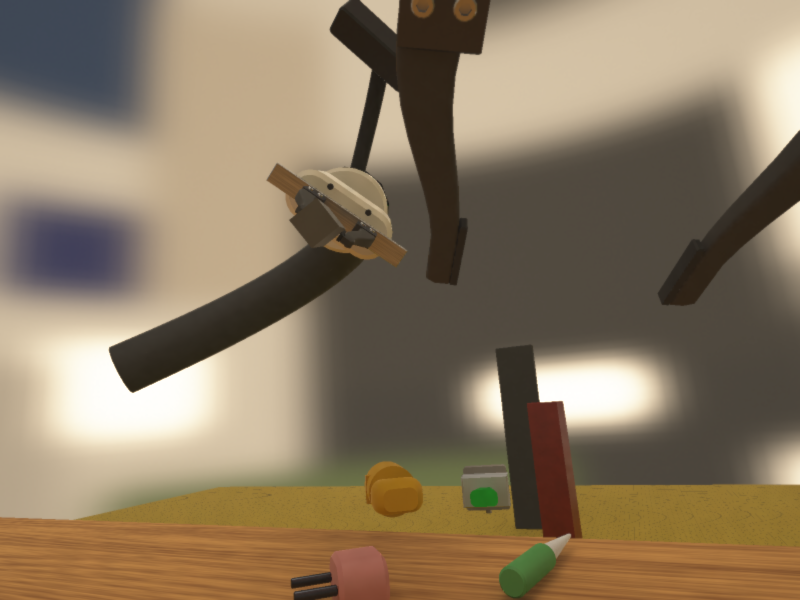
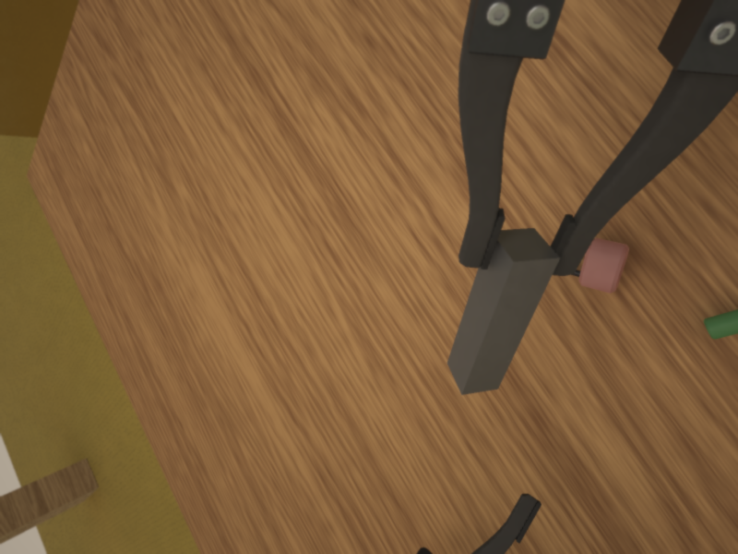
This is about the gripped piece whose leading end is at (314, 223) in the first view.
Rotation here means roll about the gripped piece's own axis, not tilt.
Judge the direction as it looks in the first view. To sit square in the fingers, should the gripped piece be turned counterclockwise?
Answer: yes
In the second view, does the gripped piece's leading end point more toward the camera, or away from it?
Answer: away
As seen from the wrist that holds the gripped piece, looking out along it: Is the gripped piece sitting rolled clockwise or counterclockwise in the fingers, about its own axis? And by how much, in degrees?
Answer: 18° counterclockwise
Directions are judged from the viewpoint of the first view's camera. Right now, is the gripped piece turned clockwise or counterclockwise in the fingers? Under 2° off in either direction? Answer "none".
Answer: clockwise
